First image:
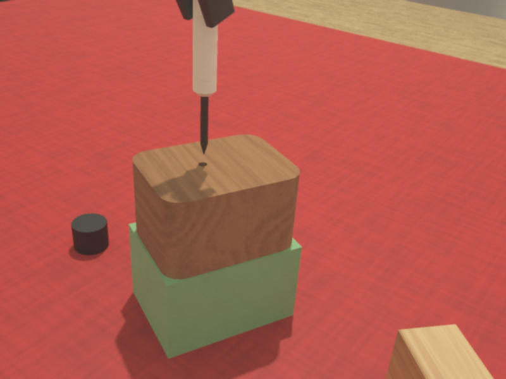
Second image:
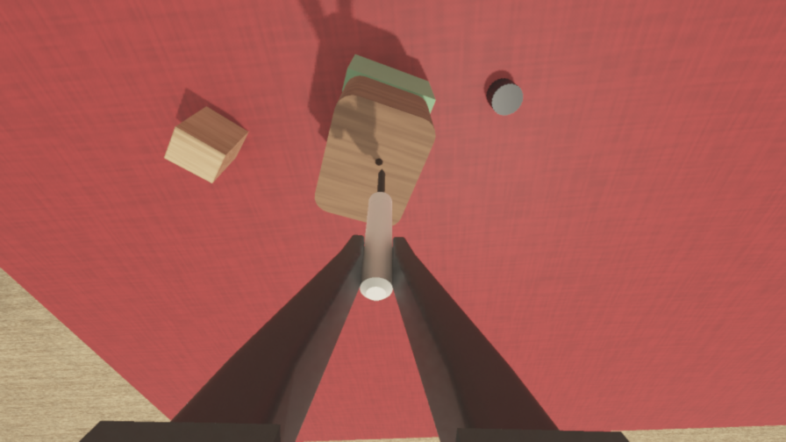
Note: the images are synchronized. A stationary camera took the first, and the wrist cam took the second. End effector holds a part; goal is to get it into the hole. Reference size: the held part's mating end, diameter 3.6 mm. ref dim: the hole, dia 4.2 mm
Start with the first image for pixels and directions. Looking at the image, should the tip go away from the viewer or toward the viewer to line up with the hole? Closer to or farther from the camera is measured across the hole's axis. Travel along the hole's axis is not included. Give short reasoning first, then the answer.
The first image: tip at (203, 154), hole at (202, 164)
The second image: tip at (382, 169), hole at (378, 162)
Let g be the gap along the axis, d the offset away from the first image's camera, and s the offset to the right in the first image
s ≈ 0.4 mm
In the first image it looks 4.8 mm out along the axis: 0.89 g + 0.47 d = 4.8
In the second image it looks 1.9 mm across the axis (right is positive): 0.79 d - 0.61 s = 1.9
Solving: g = 4.0 mm, d = 2.7 mm
So: Toward
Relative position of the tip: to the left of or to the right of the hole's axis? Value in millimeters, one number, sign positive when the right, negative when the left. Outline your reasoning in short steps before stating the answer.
Tip at (203, 154), hole at (202, 164)
Gap along the axis ≈ 4.0 mm
Pushed straight in, it lands at (203, 161)
Its miss has a component of 0.9 px to the right
Scale that way ≈ 2.15 px/mm
Offset = 0.9 / 2.15 = 0.4 mm
So: +0.4
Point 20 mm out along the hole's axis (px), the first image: (203, 124)
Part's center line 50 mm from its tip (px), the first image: (205, 47)
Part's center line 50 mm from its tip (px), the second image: (379, 227)
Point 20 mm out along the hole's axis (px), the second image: (377, 180)
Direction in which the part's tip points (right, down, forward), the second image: [-0.01, -0.59, 0.81]
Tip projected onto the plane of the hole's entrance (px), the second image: (382, 165)
